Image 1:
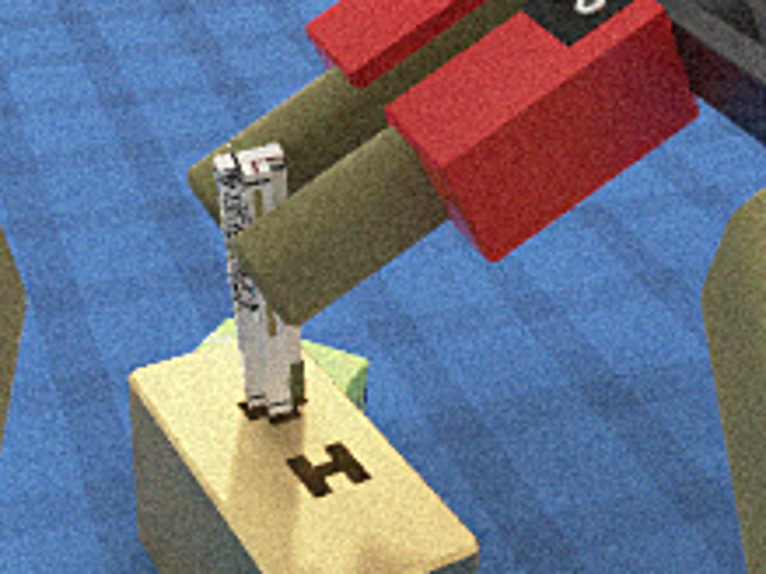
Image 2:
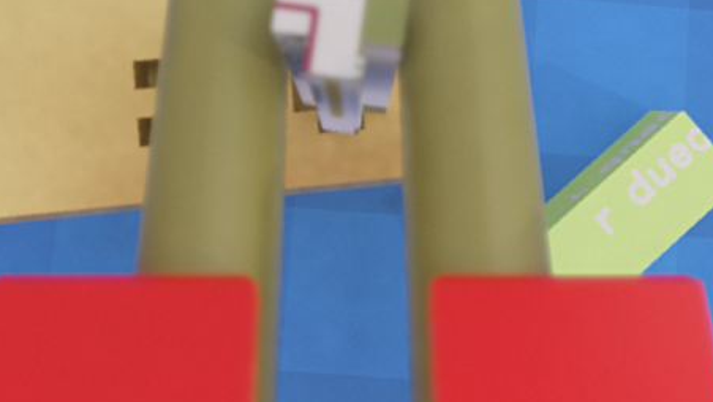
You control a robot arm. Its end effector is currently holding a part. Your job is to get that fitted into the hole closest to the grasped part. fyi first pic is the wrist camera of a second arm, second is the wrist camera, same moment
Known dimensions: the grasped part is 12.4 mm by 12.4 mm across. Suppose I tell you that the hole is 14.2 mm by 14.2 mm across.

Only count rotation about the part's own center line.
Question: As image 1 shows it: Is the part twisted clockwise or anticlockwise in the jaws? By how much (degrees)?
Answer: Clockwise, 8.0 deg
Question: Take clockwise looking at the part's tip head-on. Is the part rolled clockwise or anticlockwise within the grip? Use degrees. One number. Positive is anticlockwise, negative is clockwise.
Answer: +8.0
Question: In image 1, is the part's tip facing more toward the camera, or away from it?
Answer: Away
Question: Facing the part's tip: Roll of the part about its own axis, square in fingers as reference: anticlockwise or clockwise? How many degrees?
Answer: Anticlockwise, 8.0 deg
